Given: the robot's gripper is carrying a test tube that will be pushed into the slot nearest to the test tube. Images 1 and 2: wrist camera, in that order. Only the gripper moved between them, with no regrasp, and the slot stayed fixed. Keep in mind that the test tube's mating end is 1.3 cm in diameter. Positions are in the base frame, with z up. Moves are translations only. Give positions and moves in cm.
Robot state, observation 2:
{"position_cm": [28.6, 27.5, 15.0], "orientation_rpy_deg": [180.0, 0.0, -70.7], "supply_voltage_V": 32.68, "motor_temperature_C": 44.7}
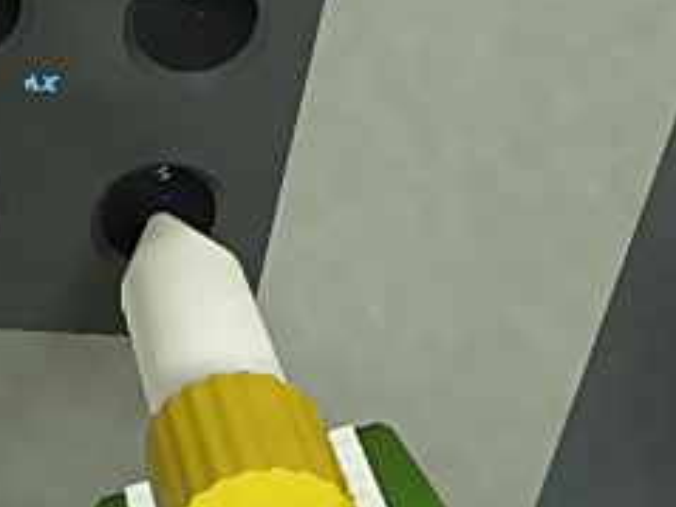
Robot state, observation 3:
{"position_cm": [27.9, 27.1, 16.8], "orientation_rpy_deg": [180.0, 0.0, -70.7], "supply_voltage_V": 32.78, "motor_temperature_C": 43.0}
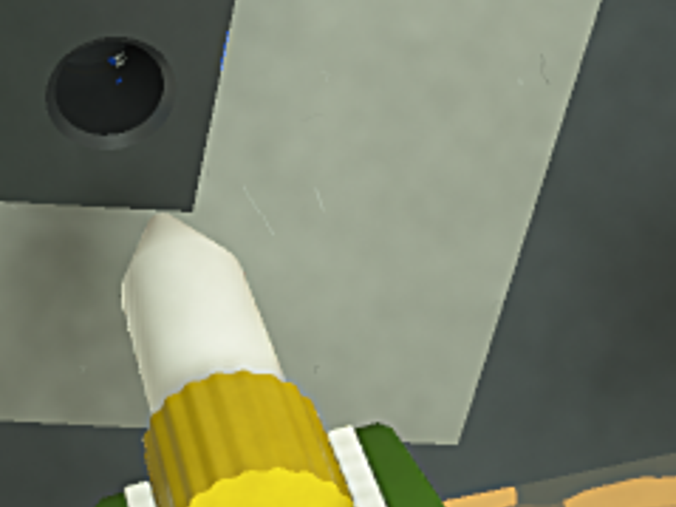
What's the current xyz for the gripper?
[27.9, 27.1, 16.8]
